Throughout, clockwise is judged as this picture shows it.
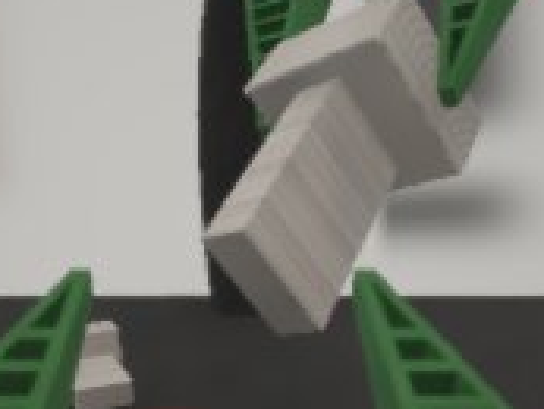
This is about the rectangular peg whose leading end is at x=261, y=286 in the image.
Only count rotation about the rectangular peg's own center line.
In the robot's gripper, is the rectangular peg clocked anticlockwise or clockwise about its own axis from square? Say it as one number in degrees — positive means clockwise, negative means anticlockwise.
-11.1
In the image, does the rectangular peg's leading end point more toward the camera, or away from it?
Toward
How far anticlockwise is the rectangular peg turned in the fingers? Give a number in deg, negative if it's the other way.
11.1
